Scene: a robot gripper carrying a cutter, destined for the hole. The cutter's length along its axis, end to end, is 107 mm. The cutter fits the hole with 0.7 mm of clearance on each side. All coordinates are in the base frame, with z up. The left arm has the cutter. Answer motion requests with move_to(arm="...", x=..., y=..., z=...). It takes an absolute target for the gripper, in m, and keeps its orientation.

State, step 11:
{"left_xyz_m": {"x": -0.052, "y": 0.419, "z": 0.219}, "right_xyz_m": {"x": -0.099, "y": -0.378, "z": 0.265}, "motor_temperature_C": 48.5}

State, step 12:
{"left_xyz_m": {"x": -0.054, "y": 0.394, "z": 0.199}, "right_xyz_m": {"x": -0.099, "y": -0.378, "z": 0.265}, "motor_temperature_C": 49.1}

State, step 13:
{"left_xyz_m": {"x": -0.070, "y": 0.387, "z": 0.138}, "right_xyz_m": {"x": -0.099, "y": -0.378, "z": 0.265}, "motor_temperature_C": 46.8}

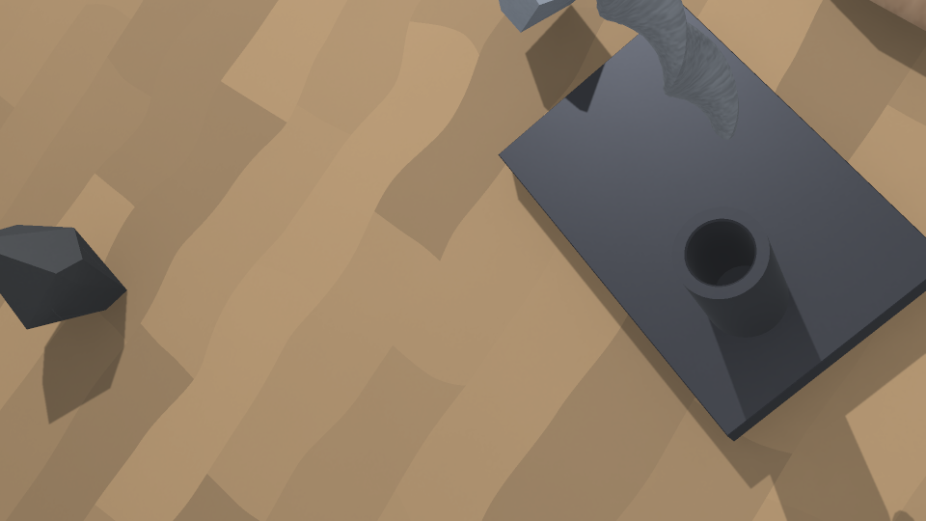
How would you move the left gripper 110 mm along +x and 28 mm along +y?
move_to(arm="left", x=0.040, y=0.415, z=0.138)
